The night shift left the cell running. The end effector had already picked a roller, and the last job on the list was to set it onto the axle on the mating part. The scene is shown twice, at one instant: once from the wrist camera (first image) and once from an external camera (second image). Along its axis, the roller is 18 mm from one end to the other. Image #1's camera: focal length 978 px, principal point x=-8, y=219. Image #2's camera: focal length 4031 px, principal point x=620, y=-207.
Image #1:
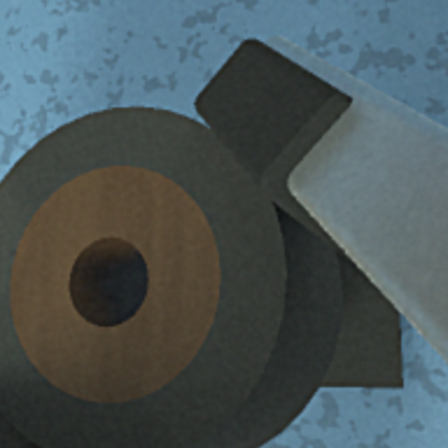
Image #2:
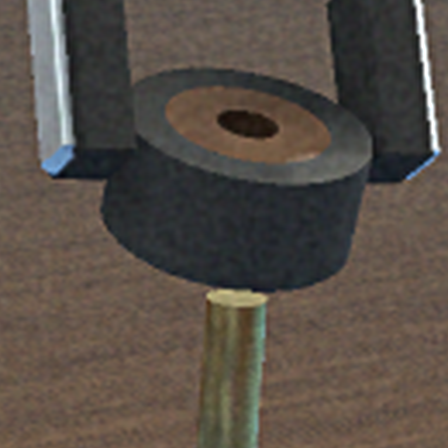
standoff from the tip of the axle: 10 mm
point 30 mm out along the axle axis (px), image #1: x=119, y=322
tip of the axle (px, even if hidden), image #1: x=187, y=316

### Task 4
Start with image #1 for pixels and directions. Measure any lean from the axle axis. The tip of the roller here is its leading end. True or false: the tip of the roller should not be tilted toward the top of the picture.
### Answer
False

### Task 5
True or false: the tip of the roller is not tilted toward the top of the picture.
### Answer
True
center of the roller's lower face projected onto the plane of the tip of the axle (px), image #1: x=201, y=301
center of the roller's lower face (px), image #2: x=224, y=232

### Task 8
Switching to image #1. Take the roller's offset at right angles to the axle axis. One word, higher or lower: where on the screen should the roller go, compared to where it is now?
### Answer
lower

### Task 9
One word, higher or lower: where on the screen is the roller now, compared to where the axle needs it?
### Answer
higher

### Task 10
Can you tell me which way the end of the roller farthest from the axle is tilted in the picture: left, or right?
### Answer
Left

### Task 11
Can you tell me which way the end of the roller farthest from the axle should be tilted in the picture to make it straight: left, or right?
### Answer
Right
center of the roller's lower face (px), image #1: x=183, y=302
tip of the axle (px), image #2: x=236, y=297

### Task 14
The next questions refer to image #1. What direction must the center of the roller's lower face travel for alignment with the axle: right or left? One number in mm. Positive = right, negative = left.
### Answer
-2
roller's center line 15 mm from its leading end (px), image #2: x=243, y=144
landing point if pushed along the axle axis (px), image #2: x=219, y=298
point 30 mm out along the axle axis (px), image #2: x=250, y=106
